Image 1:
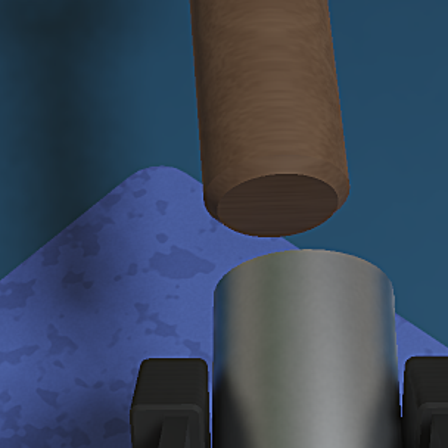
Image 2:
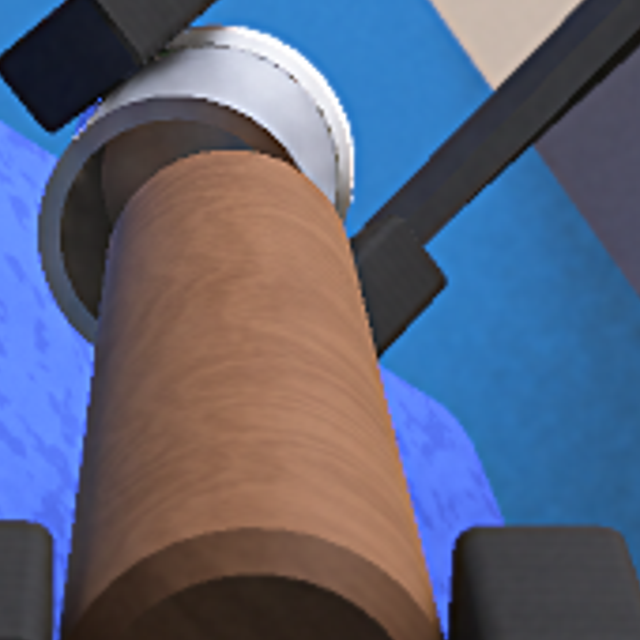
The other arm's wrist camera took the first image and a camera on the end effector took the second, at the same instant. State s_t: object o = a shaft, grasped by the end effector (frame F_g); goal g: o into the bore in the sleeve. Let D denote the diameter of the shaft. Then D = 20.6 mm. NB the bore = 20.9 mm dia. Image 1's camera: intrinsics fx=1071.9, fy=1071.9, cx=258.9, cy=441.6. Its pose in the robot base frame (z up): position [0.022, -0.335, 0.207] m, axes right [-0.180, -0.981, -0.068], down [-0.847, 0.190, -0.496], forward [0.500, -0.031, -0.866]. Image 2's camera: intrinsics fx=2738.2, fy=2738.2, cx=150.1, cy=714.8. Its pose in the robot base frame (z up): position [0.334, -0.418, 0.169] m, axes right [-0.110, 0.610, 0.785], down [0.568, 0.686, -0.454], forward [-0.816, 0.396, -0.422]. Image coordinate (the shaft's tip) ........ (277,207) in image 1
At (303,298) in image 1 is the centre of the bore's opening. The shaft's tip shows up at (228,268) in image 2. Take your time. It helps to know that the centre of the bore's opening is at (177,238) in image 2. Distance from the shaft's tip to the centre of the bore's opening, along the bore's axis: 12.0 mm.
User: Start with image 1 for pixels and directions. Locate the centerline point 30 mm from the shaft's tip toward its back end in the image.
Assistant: (260,29)
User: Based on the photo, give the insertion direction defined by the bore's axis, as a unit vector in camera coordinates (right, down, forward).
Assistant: [0.00, 0.92, -0.38]
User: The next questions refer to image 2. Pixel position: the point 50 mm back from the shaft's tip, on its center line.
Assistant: (237,439)
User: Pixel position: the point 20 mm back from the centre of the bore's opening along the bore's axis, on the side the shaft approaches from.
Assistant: (150,290)
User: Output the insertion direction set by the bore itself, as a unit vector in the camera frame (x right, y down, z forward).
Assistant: [0.12, -0.37, 0.92]
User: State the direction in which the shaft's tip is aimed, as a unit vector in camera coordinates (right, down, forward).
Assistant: [0.01, -0.38, 0.92]
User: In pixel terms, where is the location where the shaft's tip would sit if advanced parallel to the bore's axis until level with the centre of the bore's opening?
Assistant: (241,238)
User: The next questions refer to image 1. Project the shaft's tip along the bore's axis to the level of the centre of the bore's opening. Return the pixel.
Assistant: (278,281)
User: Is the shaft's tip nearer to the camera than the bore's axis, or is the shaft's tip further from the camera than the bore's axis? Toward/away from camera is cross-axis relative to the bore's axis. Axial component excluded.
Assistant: nearer
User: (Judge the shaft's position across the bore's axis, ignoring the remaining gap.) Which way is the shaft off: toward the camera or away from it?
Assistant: Toward the camera, 5 mm.
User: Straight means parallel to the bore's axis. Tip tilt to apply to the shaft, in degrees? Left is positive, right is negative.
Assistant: +4°
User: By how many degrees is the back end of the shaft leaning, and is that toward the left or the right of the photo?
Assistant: 4°, toward the left.
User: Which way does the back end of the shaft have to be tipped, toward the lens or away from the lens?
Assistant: Away from the lens
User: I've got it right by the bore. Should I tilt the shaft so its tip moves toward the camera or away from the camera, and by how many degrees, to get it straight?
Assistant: Tip toward the camera, 4°
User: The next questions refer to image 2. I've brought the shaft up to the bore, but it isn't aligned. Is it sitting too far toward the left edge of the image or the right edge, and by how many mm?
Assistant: The right edge, 6 mm
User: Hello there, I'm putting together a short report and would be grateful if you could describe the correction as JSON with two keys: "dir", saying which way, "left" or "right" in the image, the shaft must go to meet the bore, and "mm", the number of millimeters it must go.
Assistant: {"dir": "left", "mm": 6}
